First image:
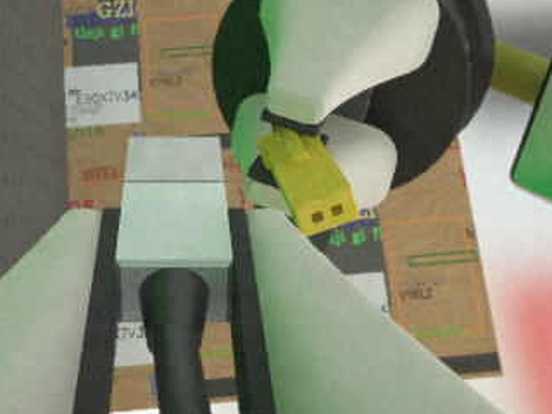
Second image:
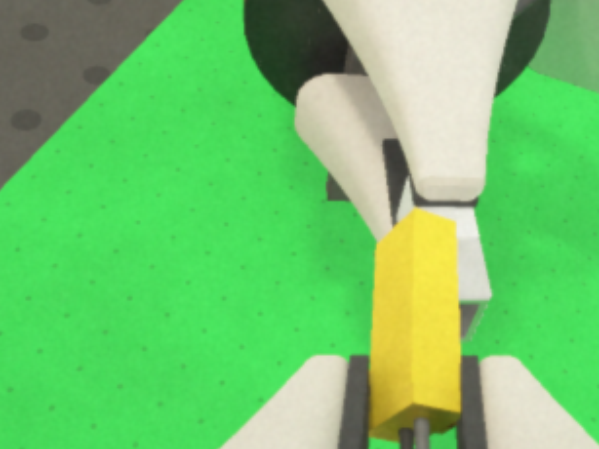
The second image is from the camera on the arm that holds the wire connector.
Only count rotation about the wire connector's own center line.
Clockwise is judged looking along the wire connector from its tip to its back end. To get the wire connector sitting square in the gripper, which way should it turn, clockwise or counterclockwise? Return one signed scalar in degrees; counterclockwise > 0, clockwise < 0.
-29
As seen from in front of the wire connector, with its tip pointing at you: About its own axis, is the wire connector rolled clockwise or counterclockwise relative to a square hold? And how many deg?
Counterclockwise, 29°
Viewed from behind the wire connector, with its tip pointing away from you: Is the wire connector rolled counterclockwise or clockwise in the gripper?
Clockwise
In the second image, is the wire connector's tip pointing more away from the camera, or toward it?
Away
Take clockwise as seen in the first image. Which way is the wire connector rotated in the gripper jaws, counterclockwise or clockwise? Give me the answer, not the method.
Counterclockwise
